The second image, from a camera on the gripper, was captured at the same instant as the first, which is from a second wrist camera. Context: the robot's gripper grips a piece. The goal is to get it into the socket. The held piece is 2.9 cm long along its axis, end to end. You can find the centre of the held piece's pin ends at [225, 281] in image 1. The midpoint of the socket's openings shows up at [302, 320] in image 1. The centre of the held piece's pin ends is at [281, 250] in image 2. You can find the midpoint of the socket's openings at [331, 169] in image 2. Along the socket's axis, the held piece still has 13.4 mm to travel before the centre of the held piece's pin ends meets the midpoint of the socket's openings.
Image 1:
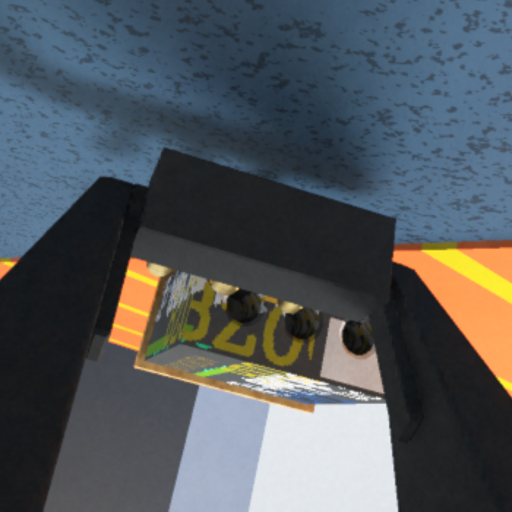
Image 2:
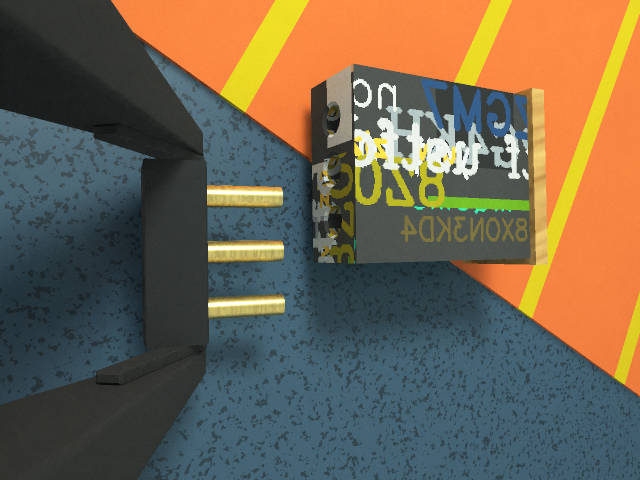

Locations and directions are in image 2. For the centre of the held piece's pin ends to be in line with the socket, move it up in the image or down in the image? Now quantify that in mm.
Up, 19.0 mm
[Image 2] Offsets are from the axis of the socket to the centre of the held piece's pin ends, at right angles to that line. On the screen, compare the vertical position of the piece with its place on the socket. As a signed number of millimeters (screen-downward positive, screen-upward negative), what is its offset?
+19.0 mm
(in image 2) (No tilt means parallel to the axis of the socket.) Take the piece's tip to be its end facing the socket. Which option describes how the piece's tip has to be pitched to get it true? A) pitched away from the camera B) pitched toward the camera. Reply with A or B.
A
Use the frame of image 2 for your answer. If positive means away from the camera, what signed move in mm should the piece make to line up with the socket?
+1.4 mm
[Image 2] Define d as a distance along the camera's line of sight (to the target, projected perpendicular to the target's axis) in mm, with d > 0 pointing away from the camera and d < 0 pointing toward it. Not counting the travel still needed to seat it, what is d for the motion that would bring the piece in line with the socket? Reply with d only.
1.4
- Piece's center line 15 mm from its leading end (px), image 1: [248, 254]
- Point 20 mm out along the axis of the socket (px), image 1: [338, 307]
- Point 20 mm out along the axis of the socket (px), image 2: [252, 164]
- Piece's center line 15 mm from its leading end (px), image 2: [213, 252]
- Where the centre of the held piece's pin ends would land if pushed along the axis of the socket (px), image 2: [332, 250]
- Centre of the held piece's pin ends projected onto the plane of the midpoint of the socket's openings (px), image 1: [210, 292]
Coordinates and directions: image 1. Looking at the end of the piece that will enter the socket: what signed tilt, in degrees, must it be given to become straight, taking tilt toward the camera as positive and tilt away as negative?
-5°
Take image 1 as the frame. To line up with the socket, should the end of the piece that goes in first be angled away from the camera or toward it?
away
